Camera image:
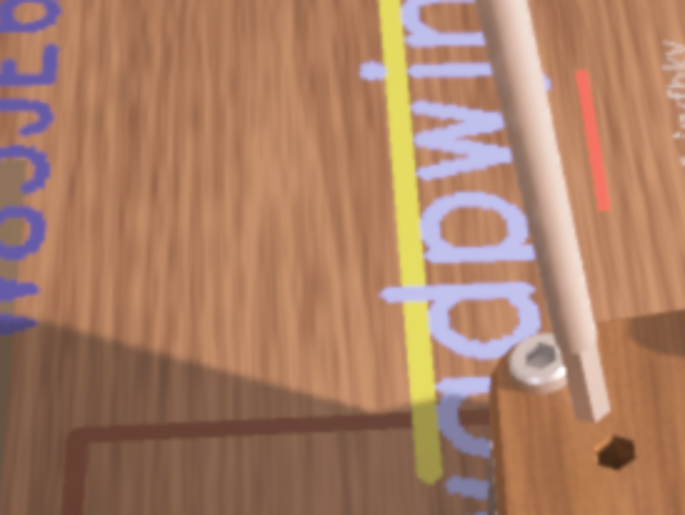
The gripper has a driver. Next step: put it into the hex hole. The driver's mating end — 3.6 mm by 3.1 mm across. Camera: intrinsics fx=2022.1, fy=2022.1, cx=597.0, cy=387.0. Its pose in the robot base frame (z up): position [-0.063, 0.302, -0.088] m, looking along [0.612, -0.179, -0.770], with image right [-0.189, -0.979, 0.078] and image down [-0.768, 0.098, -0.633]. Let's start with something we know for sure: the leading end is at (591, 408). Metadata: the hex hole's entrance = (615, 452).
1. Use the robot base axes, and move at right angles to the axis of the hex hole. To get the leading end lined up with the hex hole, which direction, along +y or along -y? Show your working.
Move right ≈ 1.3 mm, along [-0.02, -0.98, 0.21]
Move farther from the camera ≈ -1.3 mm, along [1.00, -0.02, -0.02]
y: 1.3 × -0.98 + -1.3 × -0.02 = -1.2 mm
Answer: -y
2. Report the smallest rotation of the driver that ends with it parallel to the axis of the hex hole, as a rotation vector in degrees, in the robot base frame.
[0, 0, 0]
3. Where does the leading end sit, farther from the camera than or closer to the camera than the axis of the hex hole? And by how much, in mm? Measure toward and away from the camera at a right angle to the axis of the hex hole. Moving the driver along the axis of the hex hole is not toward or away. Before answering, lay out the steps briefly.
Leading end at (591, 408), hex hole at (615, 452)
Gap along the axis ≈ 5.3 mm
Pushed straight in, it lands at (599, 444)
Its miss has a component of 11.6 px farther from the camera
Scale that way ≈ 8.77 px/mm
Offset = 11.6 / 8.77 = 1.3 mm
Answer: farther, 1.3 mm
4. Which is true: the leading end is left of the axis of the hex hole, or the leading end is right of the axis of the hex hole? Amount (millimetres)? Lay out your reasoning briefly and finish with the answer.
Leading end at (591, 408), hex hole at (615, 452)
Gap along the axis ≈ 5.3 mm
Pushed straight in, it lands at (599, 444)
Its miss has a component of 14.2 px left
Scale that way ≈ 11.01 px/mm
Offset = 14.2 / 11.01 = 1.3 mm
Answer: left, 1.3 mm
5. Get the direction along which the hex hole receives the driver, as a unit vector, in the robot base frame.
[-0.02, -0.21, -0.98]
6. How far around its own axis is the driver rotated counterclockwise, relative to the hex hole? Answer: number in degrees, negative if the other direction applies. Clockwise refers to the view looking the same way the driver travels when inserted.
8
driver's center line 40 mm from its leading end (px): (518, 79)
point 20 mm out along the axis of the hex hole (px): (585, 310)
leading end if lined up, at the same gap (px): (608, 417)
